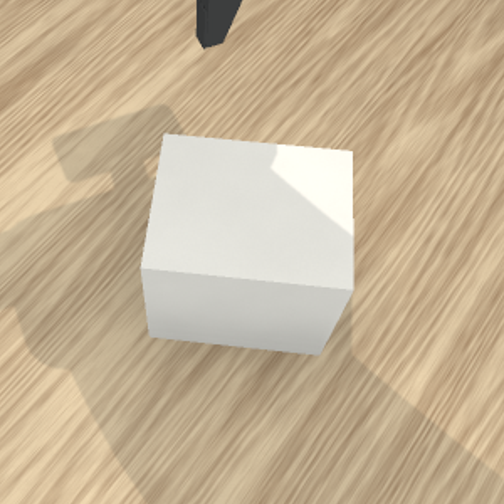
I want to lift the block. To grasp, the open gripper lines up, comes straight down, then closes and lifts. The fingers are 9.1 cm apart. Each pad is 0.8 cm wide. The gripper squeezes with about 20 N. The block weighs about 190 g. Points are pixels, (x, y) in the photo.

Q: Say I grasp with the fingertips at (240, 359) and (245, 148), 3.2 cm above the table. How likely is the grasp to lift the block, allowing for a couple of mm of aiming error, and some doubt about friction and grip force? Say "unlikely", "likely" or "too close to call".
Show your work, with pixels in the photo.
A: Way in: clear.
The fingers overlap it by 2.4 cm from their tips.
Width at the pads: 5.5 cm
Once gripped, the pads press on it head-on.
Weight: about 190 g
Center of mass: (245, 249), 0.2 cm horizontally from the middle of where it's gripped
The pads can hold that.
Answer: likely
